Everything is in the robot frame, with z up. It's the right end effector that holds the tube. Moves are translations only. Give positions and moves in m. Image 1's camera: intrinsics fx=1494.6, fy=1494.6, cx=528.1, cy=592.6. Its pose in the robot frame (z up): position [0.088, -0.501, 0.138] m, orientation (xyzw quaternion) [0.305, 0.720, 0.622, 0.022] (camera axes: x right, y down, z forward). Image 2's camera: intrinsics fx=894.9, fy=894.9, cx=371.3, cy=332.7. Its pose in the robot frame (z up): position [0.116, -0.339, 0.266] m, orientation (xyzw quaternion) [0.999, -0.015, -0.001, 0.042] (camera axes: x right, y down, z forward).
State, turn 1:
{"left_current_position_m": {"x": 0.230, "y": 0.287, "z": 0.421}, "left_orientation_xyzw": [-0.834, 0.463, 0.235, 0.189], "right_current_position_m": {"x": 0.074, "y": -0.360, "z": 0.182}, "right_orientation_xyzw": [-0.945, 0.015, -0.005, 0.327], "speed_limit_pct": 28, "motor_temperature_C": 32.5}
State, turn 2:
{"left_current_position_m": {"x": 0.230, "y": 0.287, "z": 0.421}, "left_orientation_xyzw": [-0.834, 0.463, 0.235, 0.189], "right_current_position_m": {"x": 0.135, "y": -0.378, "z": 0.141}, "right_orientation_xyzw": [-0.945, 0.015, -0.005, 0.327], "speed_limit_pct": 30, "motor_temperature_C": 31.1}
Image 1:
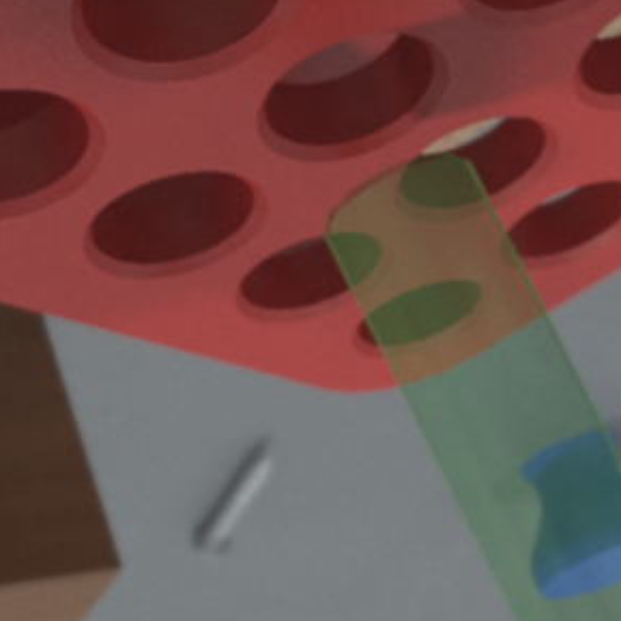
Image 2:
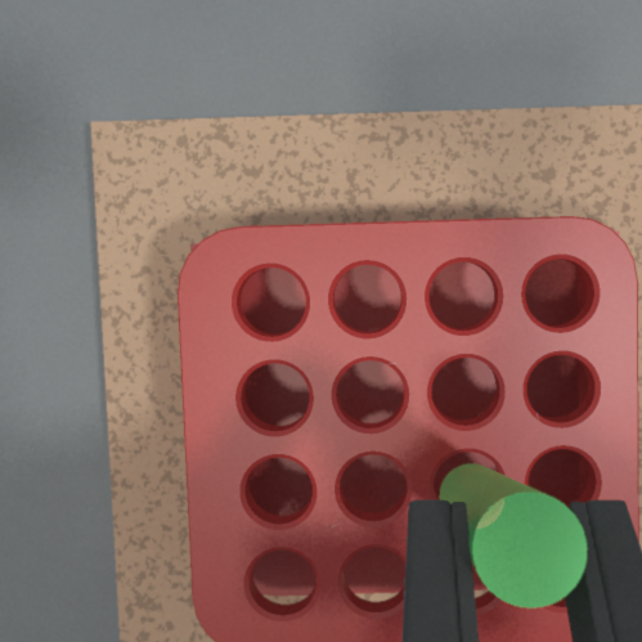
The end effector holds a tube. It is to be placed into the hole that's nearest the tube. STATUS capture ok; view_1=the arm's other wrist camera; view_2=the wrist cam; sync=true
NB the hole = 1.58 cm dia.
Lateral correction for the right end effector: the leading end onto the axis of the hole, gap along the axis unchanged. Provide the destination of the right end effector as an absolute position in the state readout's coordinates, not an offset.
{"x": 0.135, "y": -0.378, "z": 0.141}
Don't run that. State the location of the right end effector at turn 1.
{"x": 0.074, "y": -0.360, "z": 0.182}
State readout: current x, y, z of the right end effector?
{"x": 0.135, "y": -0.378, "z": 0.141}
